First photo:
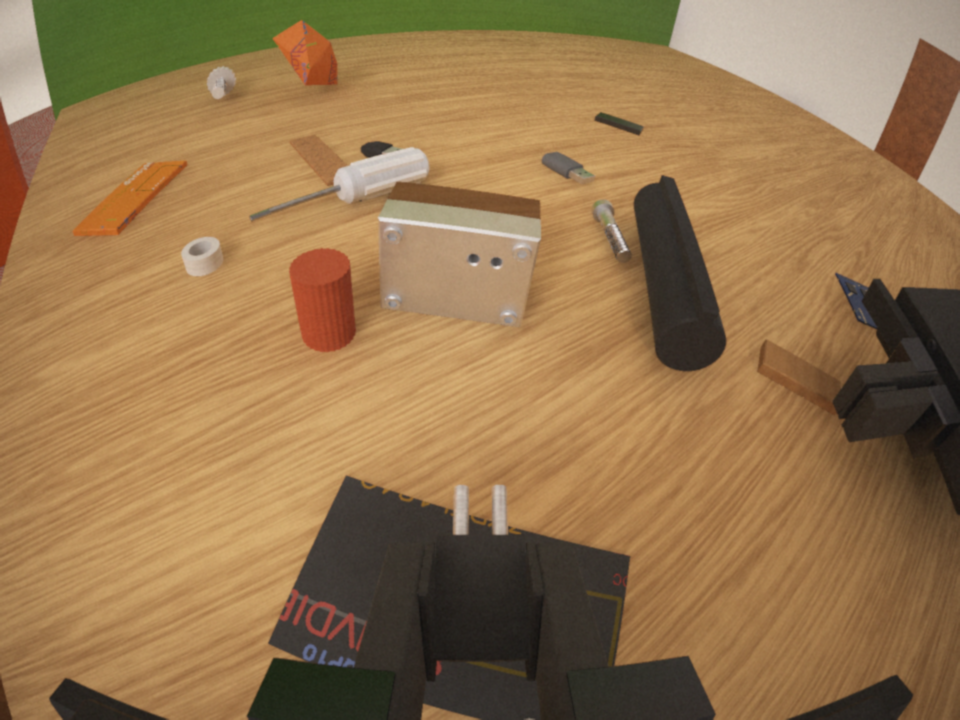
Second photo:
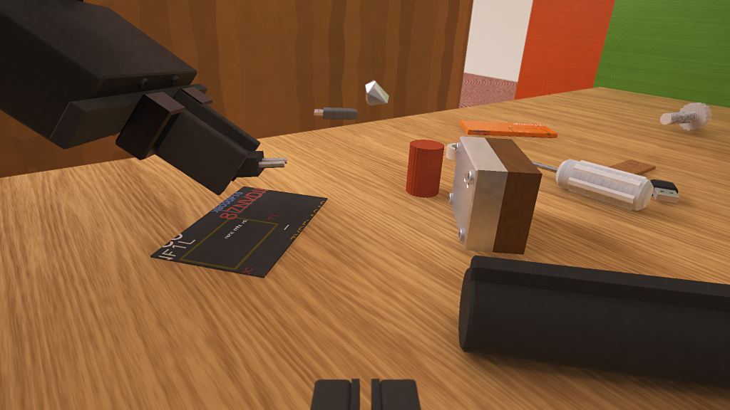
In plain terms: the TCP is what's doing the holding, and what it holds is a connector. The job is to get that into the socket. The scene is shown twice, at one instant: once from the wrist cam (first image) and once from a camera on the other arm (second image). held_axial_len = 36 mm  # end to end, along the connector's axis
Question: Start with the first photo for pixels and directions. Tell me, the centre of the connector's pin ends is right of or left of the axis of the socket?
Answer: right

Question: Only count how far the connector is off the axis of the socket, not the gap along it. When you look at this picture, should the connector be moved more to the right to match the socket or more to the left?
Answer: left

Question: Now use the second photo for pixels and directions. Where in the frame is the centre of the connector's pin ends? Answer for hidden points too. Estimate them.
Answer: (285, 162)

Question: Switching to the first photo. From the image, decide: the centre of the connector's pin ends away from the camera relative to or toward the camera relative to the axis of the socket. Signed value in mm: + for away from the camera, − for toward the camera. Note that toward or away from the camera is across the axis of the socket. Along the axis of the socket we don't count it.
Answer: -5.3

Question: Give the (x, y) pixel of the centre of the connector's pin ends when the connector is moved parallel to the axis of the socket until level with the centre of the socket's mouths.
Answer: (502, 250)

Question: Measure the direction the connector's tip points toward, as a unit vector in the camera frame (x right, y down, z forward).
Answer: [0.00, -0.79, 0.62]

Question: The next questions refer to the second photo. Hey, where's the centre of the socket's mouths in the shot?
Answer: (466, 180)

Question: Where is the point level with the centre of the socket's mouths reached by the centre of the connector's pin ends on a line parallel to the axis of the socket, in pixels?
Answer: (470, 174)

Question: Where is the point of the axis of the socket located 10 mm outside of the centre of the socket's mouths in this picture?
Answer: (446, 179)

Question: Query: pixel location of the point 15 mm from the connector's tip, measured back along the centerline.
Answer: (254, 163)

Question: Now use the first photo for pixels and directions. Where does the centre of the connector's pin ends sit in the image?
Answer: (480, 487)

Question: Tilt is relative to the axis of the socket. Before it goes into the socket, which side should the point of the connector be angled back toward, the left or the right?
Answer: It should be angled back toward the right.

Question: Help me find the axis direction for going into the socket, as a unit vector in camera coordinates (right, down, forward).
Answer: [0.09, -0.73, 0.68]

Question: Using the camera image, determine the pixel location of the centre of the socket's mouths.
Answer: (484, 261)

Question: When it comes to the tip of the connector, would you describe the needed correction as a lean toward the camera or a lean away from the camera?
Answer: Away

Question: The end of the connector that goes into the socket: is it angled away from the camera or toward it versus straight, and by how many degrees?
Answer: Toward the camera, 5°

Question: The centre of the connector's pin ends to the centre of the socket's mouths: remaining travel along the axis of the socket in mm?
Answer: 88.5 mm

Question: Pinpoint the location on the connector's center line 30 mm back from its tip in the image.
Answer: (480, 628)
